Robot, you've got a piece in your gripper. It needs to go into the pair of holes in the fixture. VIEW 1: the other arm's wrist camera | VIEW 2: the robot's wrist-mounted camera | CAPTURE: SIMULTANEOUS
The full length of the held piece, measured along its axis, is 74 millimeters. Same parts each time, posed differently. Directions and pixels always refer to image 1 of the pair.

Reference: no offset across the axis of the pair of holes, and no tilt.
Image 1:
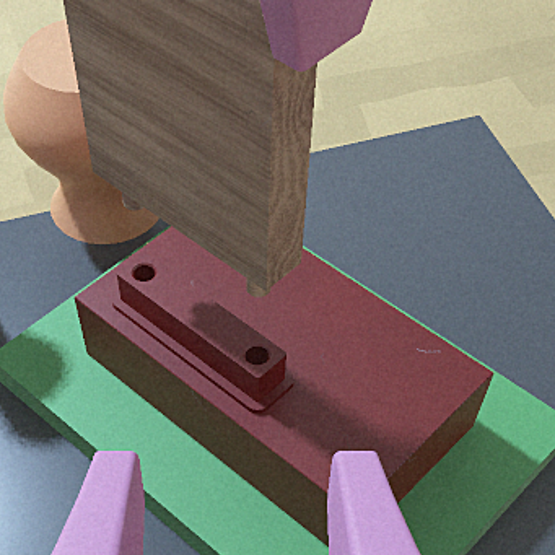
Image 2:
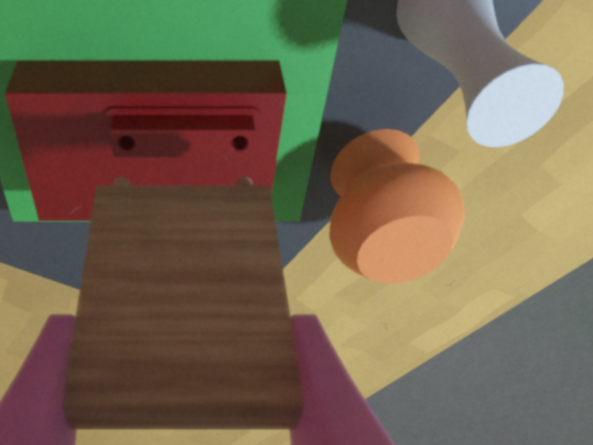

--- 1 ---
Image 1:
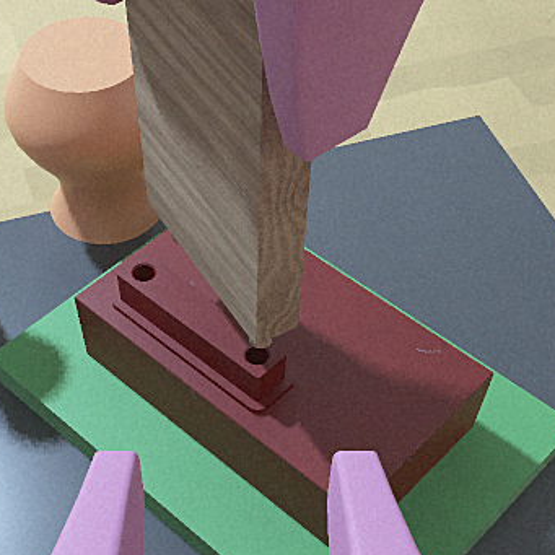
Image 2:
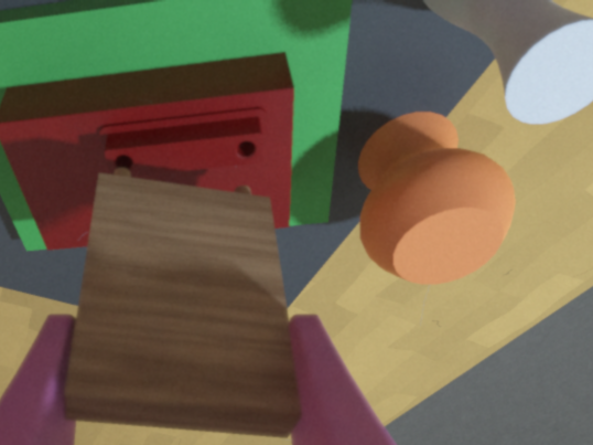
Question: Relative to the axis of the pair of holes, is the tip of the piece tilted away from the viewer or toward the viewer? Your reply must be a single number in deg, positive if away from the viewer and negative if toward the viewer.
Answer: 0

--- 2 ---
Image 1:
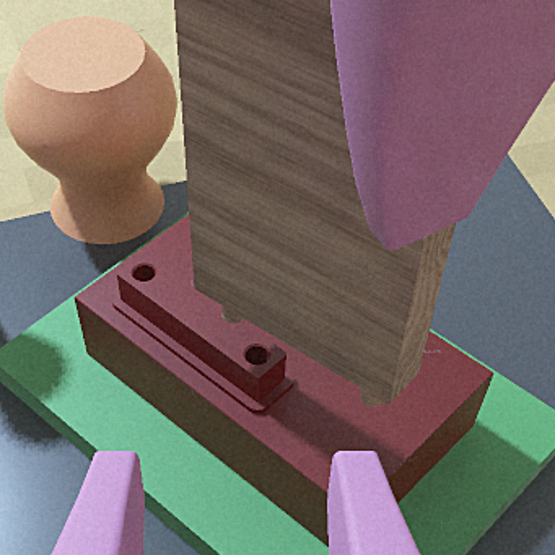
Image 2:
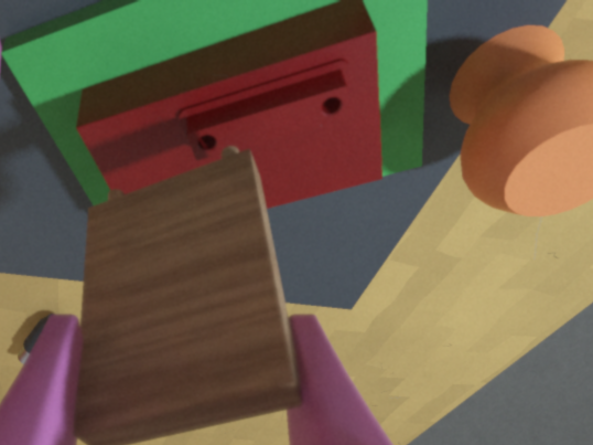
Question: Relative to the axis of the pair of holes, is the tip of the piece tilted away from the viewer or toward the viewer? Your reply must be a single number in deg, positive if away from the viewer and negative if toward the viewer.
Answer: -2

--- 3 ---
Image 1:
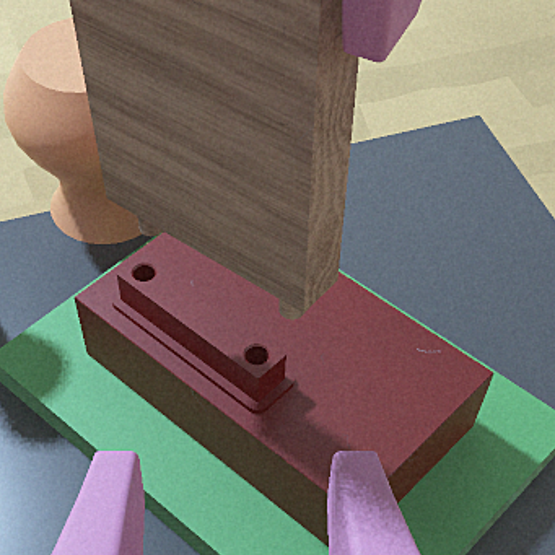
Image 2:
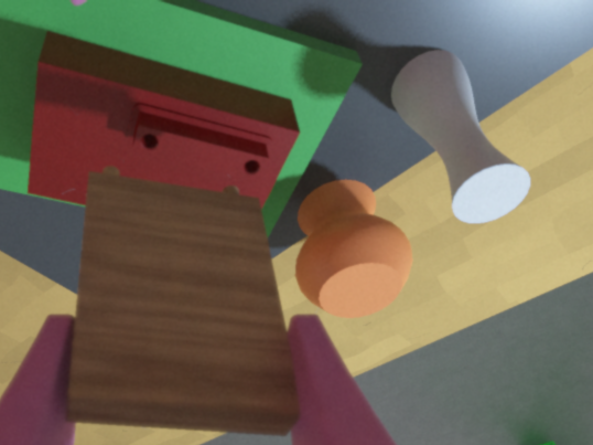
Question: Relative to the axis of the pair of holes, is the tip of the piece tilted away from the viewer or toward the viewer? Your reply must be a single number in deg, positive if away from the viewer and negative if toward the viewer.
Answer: -1
